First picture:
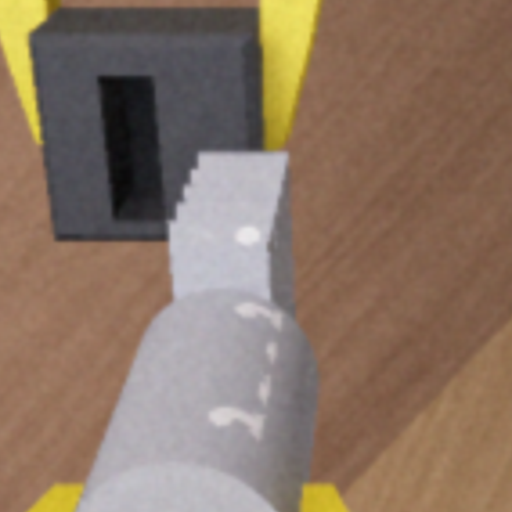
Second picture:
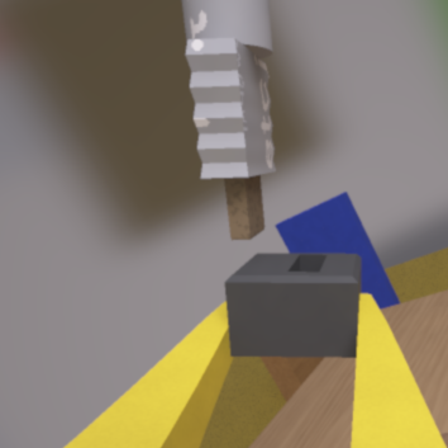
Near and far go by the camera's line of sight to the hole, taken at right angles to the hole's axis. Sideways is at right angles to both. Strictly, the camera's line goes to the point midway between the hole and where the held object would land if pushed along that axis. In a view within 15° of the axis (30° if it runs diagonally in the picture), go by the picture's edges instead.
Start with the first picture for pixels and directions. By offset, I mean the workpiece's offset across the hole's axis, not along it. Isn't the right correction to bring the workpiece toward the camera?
Yes
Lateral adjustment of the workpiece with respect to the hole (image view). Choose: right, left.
Left
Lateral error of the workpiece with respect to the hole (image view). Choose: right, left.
Right
